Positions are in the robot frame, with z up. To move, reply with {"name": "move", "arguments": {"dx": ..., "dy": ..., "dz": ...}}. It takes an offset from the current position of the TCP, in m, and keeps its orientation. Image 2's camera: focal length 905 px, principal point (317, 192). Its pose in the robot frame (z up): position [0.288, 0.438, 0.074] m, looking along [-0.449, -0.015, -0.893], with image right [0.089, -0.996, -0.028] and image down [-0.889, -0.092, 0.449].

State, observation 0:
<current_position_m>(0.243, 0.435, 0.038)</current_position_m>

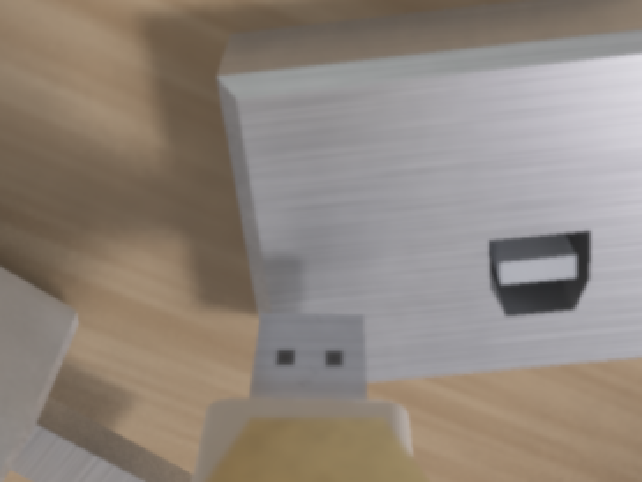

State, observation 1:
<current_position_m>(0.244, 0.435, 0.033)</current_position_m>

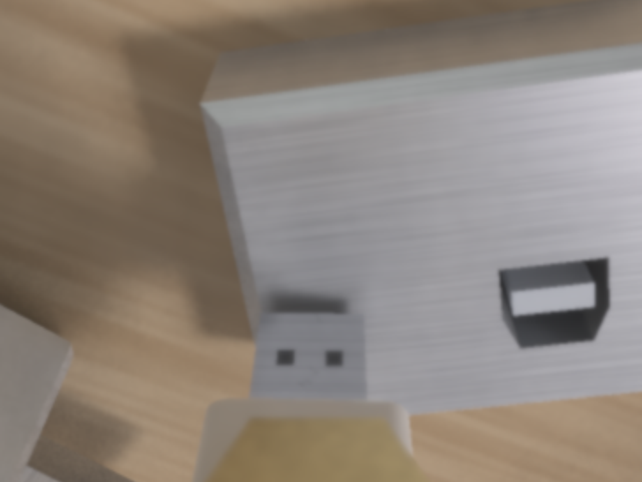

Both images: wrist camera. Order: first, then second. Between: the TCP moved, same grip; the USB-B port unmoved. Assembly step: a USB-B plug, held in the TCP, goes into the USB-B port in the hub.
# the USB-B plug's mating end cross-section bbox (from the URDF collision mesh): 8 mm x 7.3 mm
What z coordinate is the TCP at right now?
0.033 m
